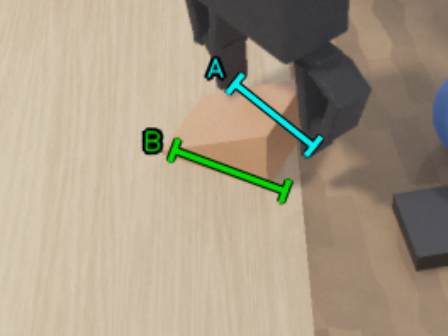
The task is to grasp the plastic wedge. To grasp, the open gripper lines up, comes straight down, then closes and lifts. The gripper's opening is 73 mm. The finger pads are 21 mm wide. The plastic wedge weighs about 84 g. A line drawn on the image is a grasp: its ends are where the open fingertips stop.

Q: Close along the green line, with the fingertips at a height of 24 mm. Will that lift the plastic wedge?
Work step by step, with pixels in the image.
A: Open fingertips: [174, 150] and [285, 191]
Way in: clear.
Between the pads: nothing. They close 5 mm to the side of it.
Answer: No.
